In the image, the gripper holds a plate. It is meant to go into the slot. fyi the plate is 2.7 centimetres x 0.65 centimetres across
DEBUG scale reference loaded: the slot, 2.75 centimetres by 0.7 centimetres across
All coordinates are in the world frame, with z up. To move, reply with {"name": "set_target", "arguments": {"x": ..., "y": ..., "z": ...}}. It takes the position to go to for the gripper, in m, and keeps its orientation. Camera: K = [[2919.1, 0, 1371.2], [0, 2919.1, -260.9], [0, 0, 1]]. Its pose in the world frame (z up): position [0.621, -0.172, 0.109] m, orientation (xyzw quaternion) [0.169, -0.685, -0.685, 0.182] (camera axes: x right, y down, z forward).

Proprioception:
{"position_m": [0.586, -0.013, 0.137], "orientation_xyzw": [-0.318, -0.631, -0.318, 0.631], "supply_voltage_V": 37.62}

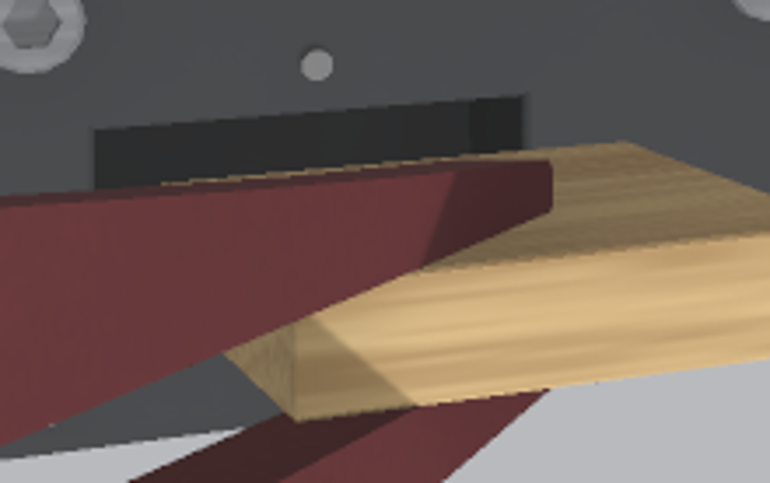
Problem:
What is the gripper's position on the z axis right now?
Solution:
0.137
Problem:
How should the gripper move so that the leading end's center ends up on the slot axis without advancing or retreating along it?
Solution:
{"name": "set_target", "arguments": {"x": 0.586, "y": -0.013, "z": 0.137}}
